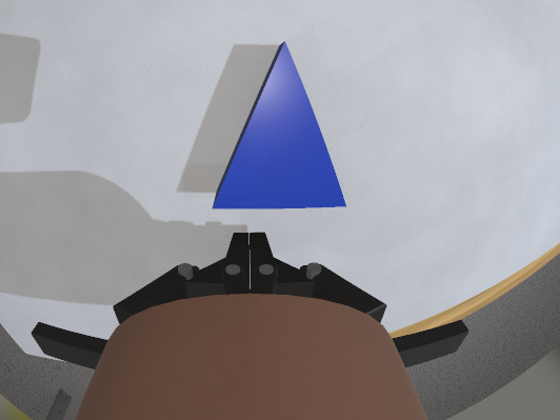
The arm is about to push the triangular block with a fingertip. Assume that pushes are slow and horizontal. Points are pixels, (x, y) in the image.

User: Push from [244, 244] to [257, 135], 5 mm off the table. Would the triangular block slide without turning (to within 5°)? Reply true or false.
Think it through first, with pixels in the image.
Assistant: In the image, it goes mostly up.
The center of mass is at [280, 150].
The push's line passes left of the center of mass.
Pushing up, left of the center of mass, turns it clockwise.
Answer: false
